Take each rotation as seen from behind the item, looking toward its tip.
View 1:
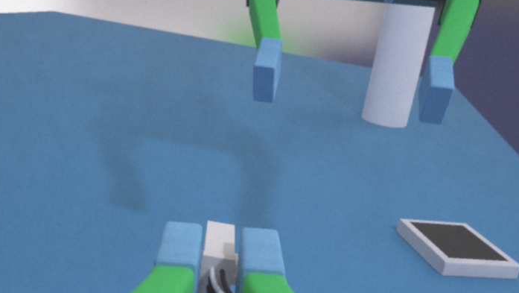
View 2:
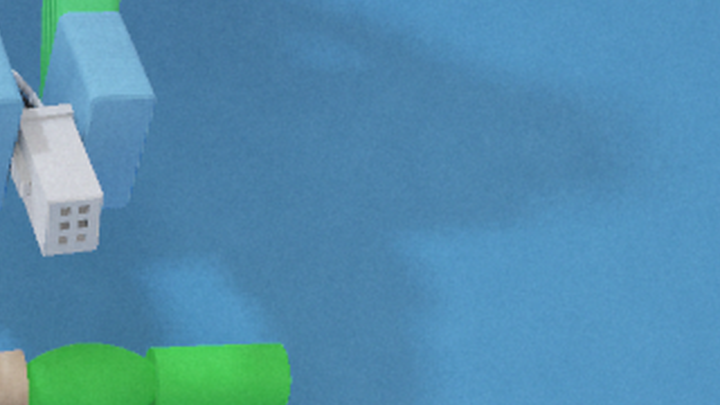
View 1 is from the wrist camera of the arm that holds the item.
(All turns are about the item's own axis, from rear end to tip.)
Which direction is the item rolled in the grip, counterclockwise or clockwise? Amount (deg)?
clockwise, 6°

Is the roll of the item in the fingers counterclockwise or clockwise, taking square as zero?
clockwise
